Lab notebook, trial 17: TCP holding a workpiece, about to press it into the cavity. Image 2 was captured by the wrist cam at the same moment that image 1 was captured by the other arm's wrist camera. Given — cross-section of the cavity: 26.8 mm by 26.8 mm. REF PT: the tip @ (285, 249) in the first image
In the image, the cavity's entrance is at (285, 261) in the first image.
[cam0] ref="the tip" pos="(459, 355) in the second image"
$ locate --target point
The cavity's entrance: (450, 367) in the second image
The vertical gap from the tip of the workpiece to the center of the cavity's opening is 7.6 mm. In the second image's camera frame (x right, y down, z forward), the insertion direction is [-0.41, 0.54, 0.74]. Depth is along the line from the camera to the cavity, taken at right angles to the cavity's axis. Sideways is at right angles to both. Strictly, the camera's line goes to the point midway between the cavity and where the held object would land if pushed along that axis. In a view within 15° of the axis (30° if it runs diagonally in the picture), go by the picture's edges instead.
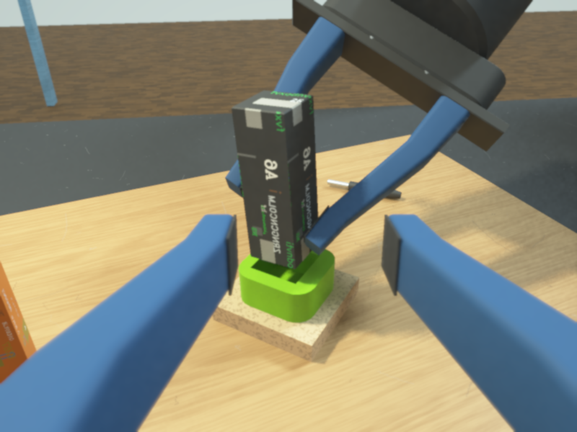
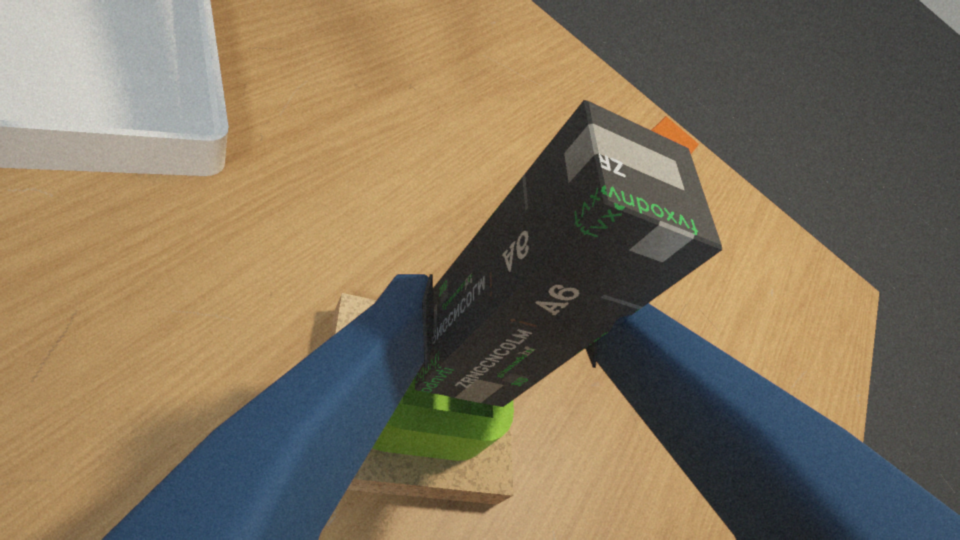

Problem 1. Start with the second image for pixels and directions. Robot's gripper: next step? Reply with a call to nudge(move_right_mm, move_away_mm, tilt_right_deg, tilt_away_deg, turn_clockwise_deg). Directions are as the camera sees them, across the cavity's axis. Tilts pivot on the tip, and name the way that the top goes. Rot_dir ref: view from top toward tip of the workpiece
nudge(0.0, 0.0, -3, -2, 0)
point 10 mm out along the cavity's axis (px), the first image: (285, 246)
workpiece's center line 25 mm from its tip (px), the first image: (282, 208)
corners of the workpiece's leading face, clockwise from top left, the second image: (420, 307), (497, 327), (500, 405), (416, 389)
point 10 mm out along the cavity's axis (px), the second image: (463, 352)
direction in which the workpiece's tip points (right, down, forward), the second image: [-0.47, 0.52, 0.71]
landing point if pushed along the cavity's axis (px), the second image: (450, 367)
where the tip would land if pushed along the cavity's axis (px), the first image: (285, 261)
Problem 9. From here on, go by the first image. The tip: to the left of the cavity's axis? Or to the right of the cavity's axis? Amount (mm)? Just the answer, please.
0.0 mm
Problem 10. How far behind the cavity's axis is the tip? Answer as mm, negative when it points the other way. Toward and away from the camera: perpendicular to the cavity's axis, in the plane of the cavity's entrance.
0.0
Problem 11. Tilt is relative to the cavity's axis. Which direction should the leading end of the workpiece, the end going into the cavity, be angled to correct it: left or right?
left
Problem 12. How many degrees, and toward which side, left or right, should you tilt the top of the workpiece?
4 degrees, right
